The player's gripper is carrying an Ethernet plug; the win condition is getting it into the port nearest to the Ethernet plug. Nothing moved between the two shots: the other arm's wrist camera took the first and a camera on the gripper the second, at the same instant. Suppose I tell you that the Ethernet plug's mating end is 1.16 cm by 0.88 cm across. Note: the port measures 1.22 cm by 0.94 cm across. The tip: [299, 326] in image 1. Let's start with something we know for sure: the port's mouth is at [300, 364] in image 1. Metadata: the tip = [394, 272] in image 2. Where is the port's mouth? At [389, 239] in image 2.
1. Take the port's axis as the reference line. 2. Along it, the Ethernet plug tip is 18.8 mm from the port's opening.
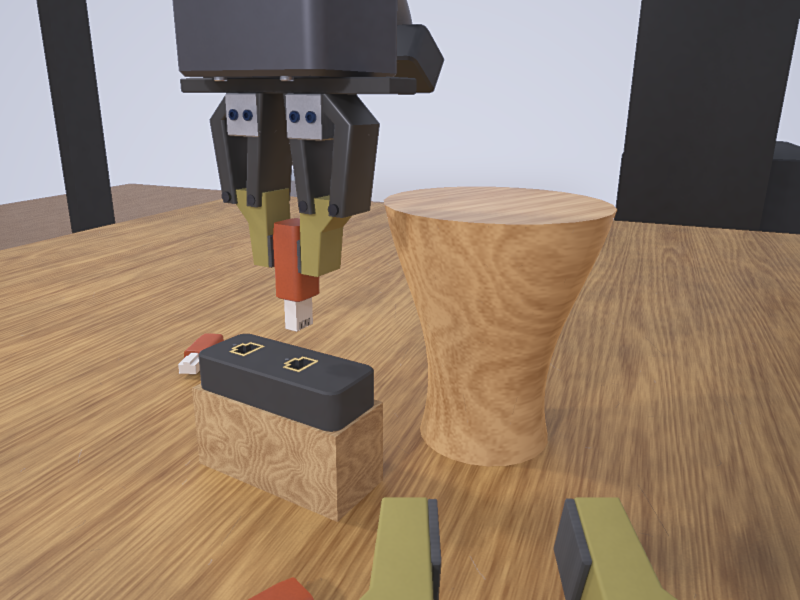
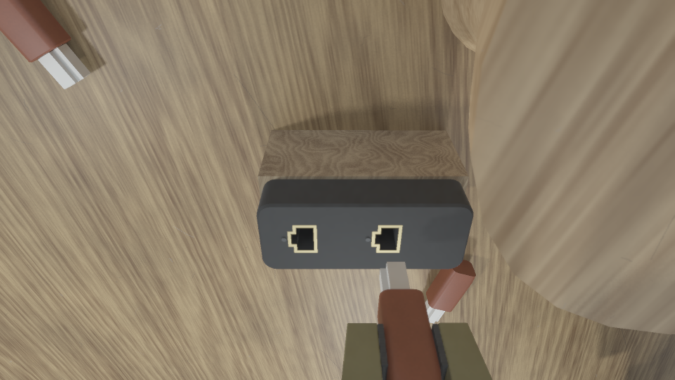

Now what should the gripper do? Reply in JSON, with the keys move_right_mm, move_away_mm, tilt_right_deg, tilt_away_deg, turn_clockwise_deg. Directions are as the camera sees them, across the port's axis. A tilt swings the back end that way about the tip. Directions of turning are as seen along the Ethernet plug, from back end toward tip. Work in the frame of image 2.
{"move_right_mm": 0.0, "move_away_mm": 0.0, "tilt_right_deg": 0, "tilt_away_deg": 0, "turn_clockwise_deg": 0}
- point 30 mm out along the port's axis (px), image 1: [298, 303]
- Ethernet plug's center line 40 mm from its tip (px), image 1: [296, 241]
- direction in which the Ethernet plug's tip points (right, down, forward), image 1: [-0.01, 0.95, 0.31]
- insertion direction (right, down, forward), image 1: [-0.01, 0.95, 0.31]
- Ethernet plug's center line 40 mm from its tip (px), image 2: [410, 373]
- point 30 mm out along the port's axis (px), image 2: [398, 296]
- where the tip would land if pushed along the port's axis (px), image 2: [389, 239]
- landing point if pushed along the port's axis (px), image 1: [300, 364]
